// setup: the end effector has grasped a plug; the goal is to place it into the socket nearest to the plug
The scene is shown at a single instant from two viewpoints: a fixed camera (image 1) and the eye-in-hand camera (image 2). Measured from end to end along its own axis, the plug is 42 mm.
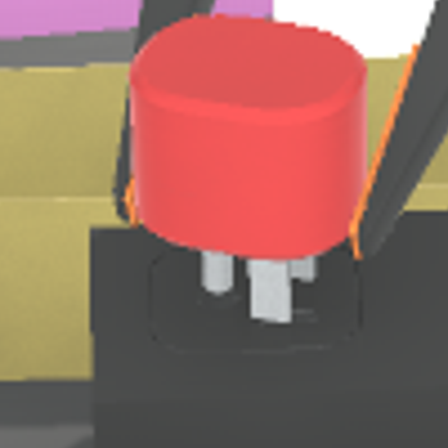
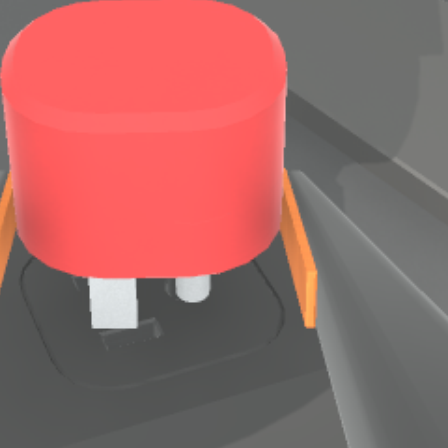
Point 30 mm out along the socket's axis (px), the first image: (247, 131)
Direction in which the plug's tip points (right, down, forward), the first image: [0.02, 0.72, 0.69]
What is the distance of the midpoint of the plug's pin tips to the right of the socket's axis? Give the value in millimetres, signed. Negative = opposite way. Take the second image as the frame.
0
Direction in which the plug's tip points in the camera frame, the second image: [0.03, 0.81, 0.58]
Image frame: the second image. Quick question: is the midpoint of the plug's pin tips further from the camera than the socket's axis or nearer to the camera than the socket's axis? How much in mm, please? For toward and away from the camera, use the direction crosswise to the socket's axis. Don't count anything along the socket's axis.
0 mm
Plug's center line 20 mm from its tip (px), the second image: (147, 185)
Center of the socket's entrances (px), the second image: (150, 295)
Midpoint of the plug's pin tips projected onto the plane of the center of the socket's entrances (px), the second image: (151, 295)
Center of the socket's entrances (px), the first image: (254, 295)
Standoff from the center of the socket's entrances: 0 mm
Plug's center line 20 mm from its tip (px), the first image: (250, 184)
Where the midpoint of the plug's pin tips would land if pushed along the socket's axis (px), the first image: (253, 294)
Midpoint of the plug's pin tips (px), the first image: (253, 292)
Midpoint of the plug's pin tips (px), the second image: (151, 294)
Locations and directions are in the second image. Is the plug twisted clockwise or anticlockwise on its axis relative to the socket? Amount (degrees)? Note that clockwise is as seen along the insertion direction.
21° clockwise
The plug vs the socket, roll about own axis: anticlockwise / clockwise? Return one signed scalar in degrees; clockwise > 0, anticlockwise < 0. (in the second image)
+21
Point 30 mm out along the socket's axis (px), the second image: (146, 125)
